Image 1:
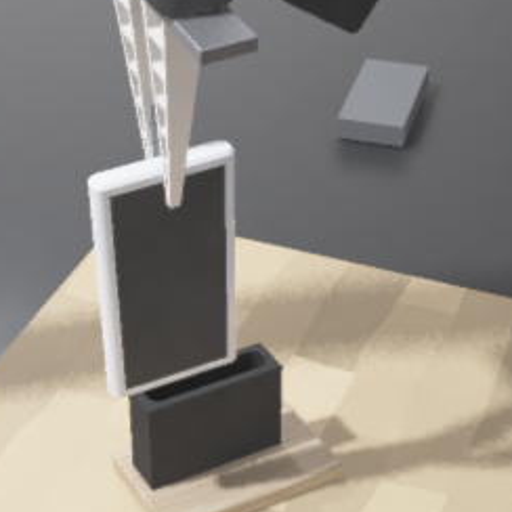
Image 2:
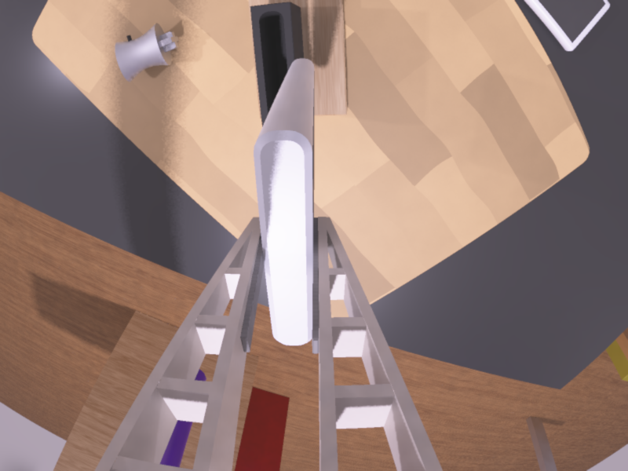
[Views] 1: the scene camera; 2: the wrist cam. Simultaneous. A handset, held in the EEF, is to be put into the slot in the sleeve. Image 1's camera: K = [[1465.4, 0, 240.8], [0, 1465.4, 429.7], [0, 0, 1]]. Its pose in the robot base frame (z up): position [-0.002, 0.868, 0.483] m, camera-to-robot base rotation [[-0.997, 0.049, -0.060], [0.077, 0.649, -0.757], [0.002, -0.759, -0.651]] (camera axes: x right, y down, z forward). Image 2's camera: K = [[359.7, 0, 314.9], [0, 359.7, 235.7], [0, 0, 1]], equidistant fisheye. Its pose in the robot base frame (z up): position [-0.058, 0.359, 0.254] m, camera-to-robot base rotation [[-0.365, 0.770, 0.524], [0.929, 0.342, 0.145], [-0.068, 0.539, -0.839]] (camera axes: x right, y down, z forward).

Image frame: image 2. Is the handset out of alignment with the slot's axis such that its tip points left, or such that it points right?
Left
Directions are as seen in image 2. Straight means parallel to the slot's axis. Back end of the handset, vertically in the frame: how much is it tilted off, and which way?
2.4°, down
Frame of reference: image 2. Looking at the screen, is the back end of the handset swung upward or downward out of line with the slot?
downward
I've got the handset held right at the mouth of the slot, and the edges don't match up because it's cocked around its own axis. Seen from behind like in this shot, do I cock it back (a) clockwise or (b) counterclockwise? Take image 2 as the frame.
b
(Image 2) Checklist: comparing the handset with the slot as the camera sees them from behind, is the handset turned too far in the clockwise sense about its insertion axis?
Yes
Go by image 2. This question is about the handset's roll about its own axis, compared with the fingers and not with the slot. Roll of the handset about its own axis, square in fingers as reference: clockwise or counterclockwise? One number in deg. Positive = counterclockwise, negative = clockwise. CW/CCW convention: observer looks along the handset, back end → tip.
0.0
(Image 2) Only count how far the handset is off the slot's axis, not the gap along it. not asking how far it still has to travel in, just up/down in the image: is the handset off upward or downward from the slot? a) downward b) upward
a
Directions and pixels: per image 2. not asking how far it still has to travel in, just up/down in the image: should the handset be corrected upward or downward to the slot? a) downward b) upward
b
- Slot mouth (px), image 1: [205, 375]
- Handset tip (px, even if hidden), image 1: [172, 374]
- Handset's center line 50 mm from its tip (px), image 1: [168, 286]
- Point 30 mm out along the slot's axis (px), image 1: [205, 323]
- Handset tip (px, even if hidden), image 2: [303, 117]
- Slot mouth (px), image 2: [275, 67]
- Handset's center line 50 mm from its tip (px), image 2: [298, 155]
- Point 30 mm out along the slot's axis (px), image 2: [263, 73]
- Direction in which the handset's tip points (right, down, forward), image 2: [0.00, -0.57, 0.82]
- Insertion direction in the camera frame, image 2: [0.07, -0.54, 0.84]
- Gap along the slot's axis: 0.0211 m
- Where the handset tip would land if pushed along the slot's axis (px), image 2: [306, 108]
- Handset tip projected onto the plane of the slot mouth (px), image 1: [174, 410]
